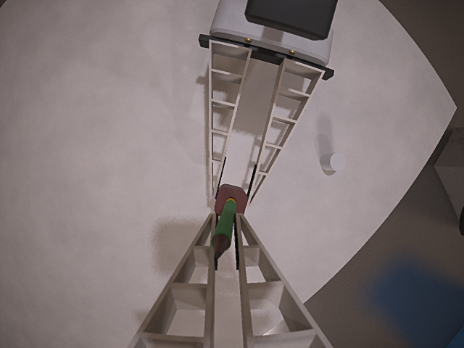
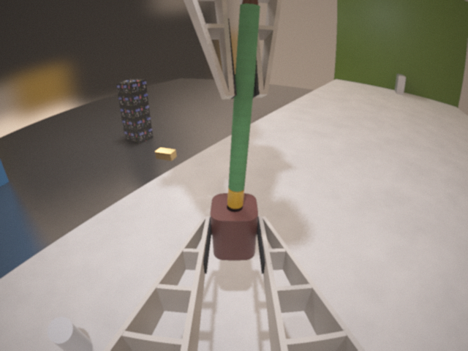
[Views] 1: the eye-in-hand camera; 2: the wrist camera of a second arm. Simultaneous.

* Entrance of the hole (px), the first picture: (230,202)
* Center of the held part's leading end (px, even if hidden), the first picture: (230,202)
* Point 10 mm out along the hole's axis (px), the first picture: (231,204)
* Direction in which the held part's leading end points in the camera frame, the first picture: [0.04, -0.02, 1.00]
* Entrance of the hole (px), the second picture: (234,207)
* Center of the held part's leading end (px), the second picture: (235,205)
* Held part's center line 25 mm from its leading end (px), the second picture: (238,159)
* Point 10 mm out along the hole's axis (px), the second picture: (234,190)
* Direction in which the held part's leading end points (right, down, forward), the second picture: [-0.06, 0.89, 0.46]
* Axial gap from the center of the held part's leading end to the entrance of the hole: 1.0 mm
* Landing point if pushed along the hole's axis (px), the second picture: (235,207)
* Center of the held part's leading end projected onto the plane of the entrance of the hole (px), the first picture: (230,202)
